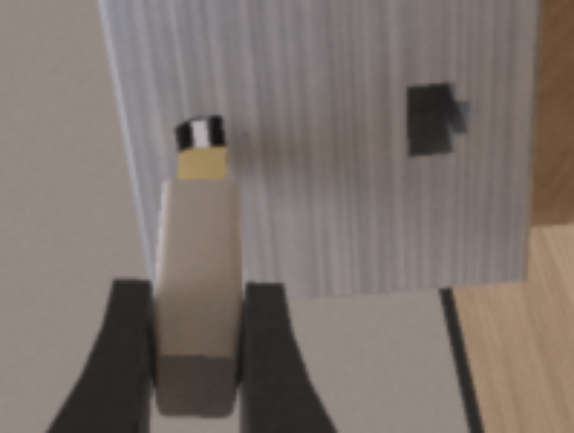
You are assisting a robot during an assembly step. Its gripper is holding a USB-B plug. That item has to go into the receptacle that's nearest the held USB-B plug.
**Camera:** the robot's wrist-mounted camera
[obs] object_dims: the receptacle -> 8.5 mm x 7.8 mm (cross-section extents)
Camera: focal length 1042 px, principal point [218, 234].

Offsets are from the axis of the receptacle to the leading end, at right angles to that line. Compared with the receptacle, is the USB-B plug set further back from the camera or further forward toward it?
Further back

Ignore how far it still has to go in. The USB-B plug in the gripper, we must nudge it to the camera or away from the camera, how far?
To the camera, 3 mm.

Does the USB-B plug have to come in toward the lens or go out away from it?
in

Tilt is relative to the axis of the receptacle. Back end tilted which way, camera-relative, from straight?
Away from the camera.

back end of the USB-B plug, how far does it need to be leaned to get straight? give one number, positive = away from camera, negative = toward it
-3.2°

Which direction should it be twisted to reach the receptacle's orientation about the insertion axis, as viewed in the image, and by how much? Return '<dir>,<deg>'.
counterclockwise,8.1

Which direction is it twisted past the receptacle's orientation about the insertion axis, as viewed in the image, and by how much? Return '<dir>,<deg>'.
clockwise,8.1

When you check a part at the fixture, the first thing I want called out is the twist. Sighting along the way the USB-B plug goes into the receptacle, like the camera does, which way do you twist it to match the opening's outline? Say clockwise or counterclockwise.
counterclockwise
